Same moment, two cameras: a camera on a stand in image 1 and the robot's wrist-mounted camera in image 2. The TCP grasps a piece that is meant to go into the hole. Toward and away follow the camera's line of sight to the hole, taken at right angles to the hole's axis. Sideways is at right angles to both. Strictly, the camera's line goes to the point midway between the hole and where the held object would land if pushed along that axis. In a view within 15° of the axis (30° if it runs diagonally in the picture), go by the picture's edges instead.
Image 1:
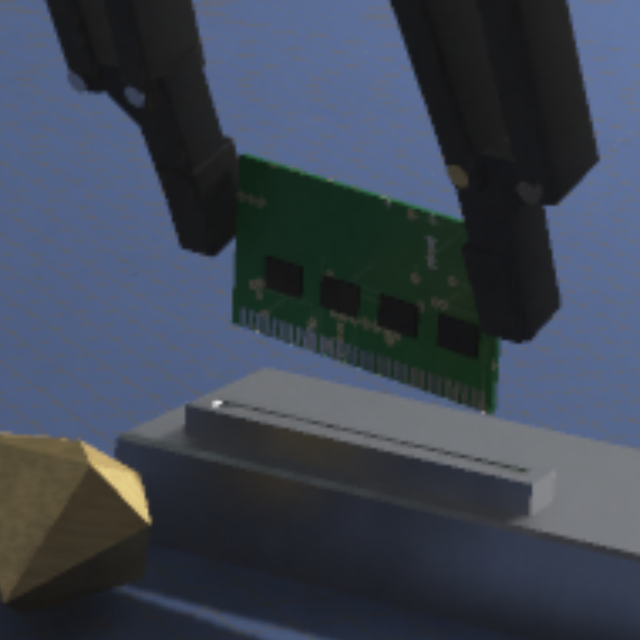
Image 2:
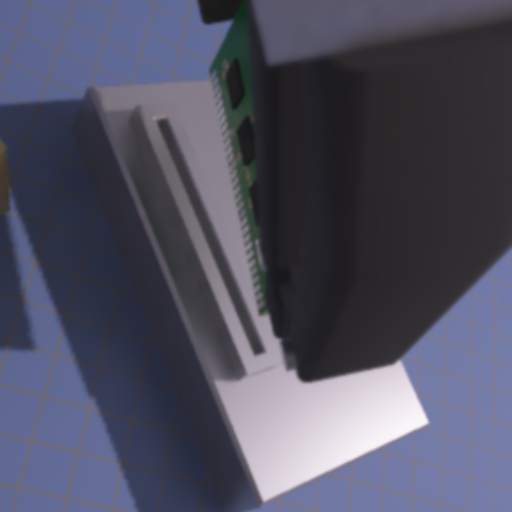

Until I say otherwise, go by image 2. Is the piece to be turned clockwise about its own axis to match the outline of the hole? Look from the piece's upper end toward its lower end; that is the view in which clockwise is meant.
no
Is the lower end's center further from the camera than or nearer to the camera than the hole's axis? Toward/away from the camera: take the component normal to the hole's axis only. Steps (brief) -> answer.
Image 2: lower end at (235, 188), hole at (209, 232)
Image 1: lower end at (359, 366), hole at (367, 436)
Let g be the gap along the axis, d the offset away from image 2's camera, and s the offset to the right in image 2
s ≈ -2.0 mm
In image 2 it looks 11.8 mm out along the axis: 0.59 g + 0.8 d + 0.01 s = 11.8
In image 1 it looks 12.7 mm out along the axis: 0.96 g + 0.29 d + 0.03 s = 12.7
Solving: g = 11.4 mm, d = 6.4 mm
Answer: further
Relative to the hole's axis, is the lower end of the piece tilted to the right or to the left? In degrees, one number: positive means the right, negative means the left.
+2
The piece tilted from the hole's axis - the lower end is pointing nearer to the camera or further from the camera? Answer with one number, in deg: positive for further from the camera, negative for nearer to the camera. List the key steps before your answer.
If it were straight, the piece would be seen about 41° from end-on
It's seen about 35° from end-on
Its upper end leans 41 - 35 = 6° nearer to the camera, so its lower end points further from the camera
Answer: +6
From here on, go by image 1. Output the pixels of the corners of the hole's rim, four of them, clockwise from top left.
(214, 404), (221, 400), (527, 470), (521, 474)
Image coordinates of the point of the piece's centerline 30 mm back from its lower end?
(367, 215)
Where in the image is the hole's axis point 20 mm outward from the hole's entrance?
(376, 331)
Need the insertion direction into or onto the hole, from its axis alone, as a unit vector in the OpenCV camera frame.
[-0.09, 0.99, 0.06]
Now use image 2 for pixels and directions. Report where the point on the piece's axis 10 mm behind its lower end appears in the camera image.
(251, 167)
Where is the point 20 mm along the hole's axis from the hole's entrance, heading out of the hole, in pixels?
(245, 191)
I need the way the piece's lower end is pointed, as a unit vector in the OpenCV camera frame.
[-0.38, 0.25, 0.89]
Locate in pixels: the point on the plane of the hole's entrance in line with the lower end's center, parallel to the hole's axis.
(216, 211)
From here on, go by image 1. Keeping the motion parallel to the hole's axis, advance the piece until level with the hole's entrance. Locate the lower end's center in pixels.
(354, 425)
